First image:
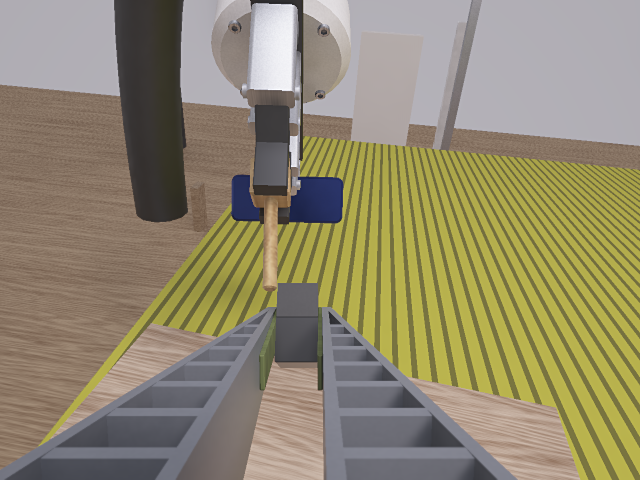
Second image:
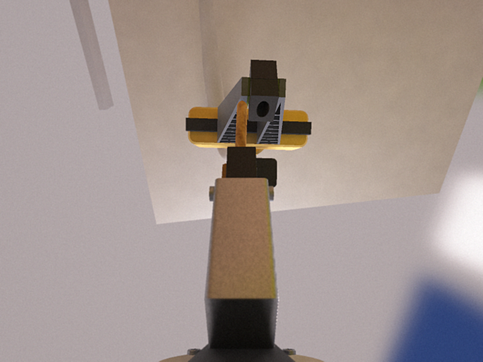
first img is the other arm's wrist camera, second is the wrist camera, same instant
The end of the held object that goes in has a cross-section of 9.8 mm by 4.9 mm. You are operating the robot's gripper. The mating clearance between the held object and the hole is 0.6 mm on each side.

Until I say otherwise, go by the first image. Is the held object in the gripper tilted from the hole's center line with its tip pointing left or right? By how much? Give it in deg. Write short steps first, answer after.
Tip at [269, 289]
30 mm back along its center line: [270, 206]
If it were straight, that would be at [273, 210]
The difference has a component of 2.5 px left
At about 2.76 px/mm, that's 2.5 / 2.76 = 0.9 mm
Its tail end leans asin(0.9 / 30) = 2° that way, so its tip points right
Final answer: Right, 2°
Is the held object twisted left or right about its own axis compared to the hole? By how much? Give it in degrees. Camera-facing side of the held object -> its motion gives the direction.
Right, 2°
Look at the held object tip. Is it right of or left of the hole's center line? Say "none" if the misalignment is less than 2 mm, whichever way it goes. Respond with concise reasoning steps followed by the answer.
Tip at [269, 289], hole at [299, 290]
Gap along the axis ≈ 1.1 mm
Pushed straight in, it lands at [269, 292]
Its miss has a component of 29.3 px left
Scale that way ≈ 2.98 px/mm
Offset = 29.3 / 2.98 = 9.8 mm
Final answer: Left
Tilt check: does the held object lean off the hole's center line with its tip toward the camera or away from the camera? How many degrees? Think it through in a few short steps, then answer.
Tip at [269, 289]
30 mm back along its center line: [270, 206]
If it were straight, that would be at [273, 210]
The difference has a component of 4.4 px toward the camera
At about 1.23 px/mm, that's 4.4 / 1.23 = 3.6 mm
Its tail end leans asin(3.6 / 30) = 7° that way, so its tip points away from the camera
Final answer: Away, 7°
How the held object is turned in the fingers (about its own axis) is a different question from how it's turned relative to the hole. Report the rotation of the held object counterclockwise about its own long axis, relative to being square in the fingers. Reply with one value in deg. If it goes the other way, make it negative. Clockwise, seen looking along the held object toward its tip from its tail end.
0
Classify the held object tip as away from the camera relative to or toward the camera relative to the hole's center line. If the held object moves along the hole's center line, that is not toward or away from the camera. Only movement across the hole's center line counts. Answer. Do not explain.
Away
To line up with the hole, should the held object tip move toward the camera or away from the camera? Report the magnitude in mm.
Toward, 3.9 mm
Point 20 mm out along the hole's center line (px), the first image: [300, 235]
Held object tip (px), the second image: [242, 106]
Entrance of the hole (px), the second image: [262, 109]
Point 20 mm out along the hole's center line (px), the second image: [264, 144]
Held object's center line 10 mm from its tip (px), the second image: [241, 124]
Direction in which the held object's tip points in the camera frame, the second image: [0.03, -0.95, 0.32]
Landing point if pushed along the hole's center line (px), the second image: [242, 104]
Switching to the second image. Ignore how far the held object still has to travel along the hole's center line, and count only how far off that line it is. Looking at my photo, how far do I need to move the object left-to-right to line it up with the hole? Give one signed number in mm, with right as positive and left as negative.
+9.8 mm
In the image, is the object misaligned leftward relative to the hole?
Yes
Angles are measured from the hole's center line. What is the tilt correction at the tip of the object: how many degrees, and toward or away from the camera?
7° away from the camera
